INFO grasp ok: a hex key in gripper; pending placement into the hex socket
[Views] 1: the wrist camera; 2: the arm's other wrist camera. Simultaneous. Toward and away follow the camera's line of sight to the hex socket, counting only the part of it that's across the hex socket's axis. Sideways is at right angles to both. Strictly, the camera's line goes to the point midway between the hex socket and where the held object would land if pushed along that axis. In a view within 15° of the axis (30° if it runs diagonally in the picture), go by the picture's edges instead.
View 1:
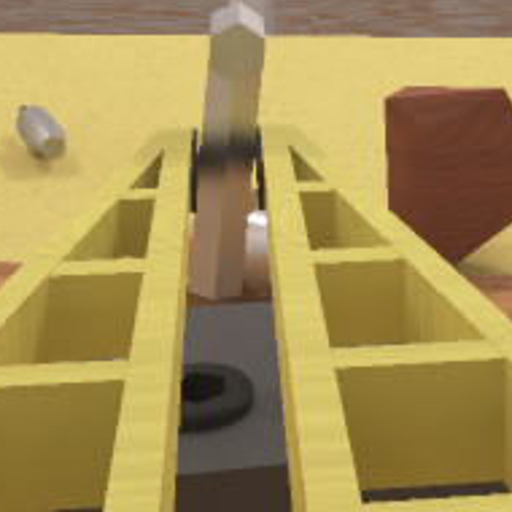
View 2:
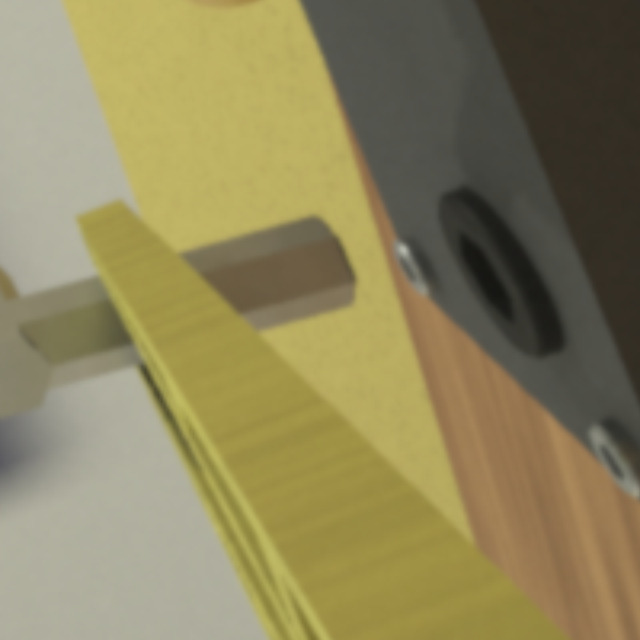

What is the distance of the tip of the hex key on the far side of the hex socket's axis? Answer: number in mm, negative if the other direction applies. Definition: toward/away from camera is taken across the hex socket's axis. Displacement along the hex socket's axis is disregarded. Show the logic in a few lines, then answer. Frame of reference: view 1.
View 1: tip at [213, 290], hex socket at [197, 387]
View 2: tip at [338, 258], hex socket at [485, 276]
Let g be the gap along the axis, d the offset away from view 1's camera, and s the offset to the right in view 1
s ≈ 2.3 mm
In view 1 it looks 11.3 mm out along the axis: 0.9 g + 0.44 d = 11.3
In view 2 it looks -5.5 mm across the axis (down is positive): -0.58 d - 0.82 s = -5.5
Solving: g = 9.5 mm, d = 6.2 mm
Answer: 6.2

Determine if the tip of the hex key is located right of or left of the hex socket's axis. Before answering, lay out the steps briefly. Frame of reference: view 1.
Tip at [213, 290], hex socket at [197, 387]
Gap along the axis ≈ 9.5 mm
Pushed straight in, it lands at [215, 363]
Its miss has a component of 18.3 px right
Scale that way ≈ 8.06 px/mm
Offset = 18.3 / 8.06 = 2.3 mm
Answer: right

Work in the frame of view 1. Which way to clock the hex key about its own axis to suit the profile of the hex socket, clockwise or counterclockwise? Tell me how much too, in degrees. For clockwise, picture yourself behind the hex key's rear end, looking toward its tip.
counterclockwise, 4°

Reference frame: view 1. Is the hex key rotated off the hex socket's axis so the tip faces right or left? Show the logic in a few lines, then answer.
Tip at [213, 290]
30 mm back along its center line: [235, 57]
If it were straight, that would be at [209, 57]
The difference has a component of 26.2 px right
At about 8.02 px/mm, that's 26.2 / 8.02 = 3.3 mm
Its rear end leans asin(3.3 / 30) = 6° that way, so its tip points left
Answer: left
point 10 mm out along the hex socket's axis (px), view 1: [195, 308]
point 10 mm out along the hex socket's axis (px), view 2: [375, 319]
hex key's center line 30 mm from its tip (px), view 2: [14, 348]
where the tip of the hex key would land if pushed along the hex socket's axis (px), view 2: [438, 218]

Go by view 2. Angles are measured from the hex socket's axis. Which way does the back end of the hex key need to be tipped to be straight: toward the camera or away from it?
The back end needs to be tipped away from the camera.

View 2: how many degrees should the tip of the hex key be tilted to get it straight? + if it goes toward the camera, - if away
+3°
